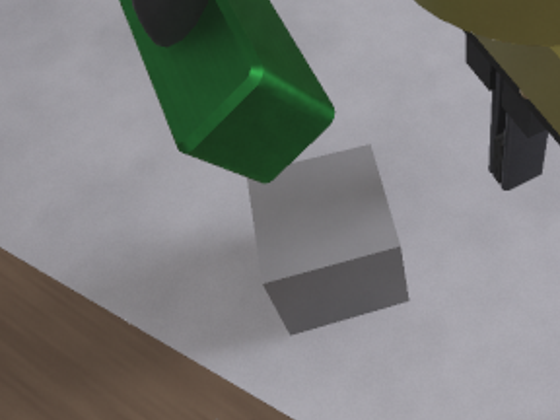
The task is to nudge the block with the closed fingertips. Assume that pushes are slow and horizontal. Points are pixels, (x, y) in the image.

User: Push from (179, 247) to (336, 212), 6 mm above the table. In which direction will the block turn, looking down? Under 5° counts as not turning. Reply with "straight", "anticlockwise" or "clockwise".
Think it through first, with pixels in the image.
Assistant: In the image, it goes mostly right.
The center of mass is at (330, 239). Projected to the push's height, it's at (336, 258).
The push's line passes above the center of mass.
Pushing right, above the center of mass, turns it clockwise.
Answer: clockwise
